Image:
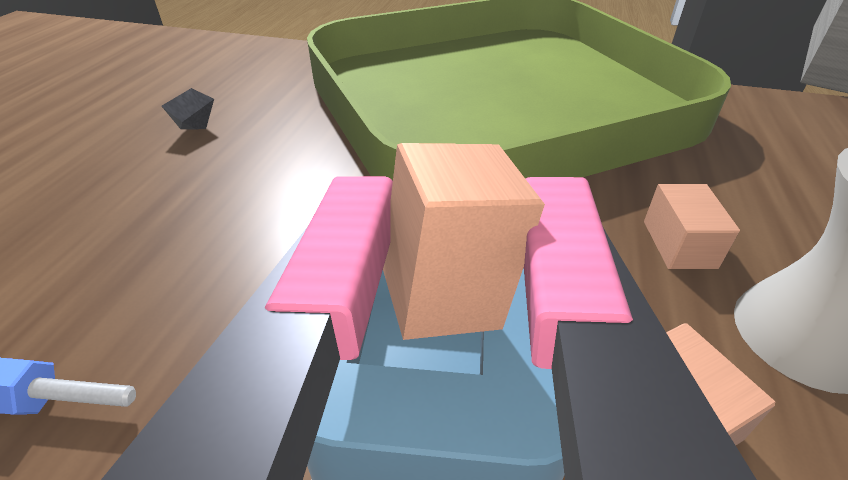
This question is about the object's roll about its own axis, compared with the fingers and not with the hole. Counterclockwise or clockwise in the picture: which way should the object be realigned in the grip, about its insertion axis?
clockwise
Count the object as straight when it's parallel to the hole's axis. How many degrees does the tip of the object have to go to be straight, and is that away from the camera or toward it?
5°, away from the camera
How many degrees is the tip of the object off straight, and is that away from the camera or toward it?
5°, toward the camera
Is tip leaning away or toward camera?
toward
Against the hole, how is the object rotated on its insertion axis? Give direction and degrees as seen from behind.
Anticlockwise 20°
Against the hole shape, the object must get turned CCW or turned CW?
CW
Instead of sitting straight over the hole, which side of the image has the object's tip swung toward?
Left
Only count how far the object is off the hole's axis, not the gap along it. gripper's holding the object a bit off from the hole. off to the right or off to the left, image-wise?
to the right
